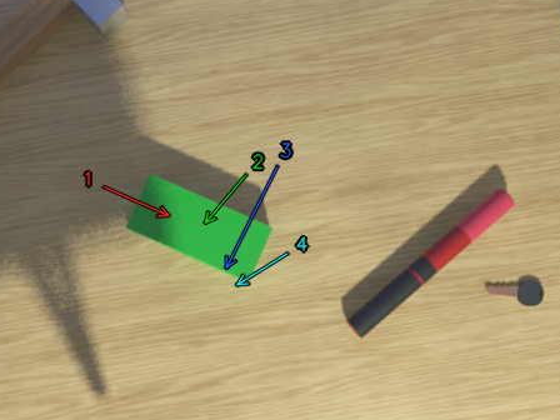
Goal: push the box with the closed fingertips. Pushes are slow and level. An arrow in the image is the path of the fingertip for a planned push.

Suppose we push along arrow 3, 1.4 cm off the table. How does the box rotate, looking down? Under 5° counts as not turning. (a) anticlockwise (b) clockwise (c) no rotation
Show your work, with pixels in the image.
The push goes from [277, 166] to [226, 267].
In the image, it goes mostly down.
The center of mass is at [200, 229].
The push's line passes right of the center of mass.
Pushing down, right of the center of mass, turns it clockwise.
Answer: b
